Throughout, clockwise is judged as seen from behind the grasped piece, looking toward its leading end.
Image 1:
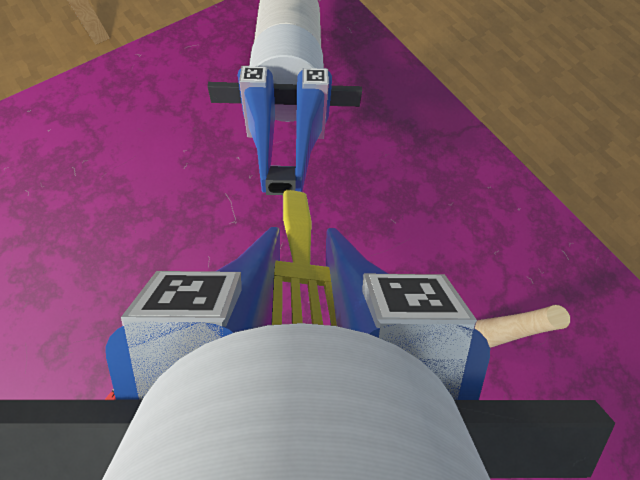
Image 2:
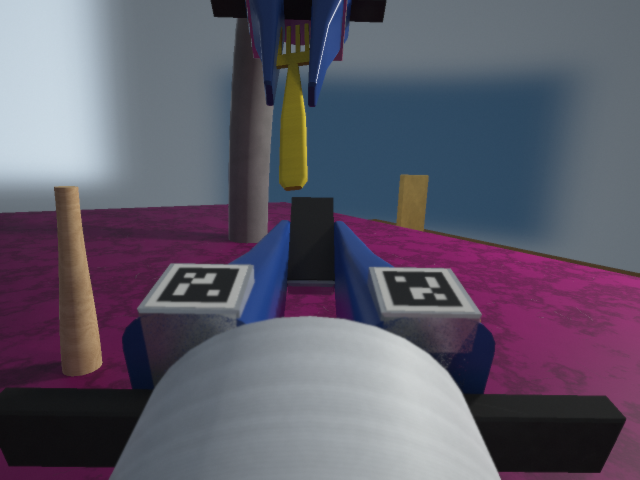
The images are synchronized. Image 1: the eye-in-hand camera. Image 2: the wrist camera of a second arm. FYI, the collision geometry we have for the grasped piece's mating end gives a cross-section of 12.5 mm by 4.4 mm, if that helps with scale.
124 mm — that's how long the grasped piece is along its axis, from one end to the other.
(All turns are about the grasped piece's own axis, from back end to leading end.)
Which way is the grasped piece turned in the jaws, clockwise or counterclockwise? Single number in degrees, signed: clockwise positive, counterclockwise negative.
8

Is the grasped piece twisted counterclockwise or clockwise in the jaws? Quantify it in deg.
clockwise, 8°

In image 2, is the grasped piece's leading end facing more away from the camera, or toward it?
toward
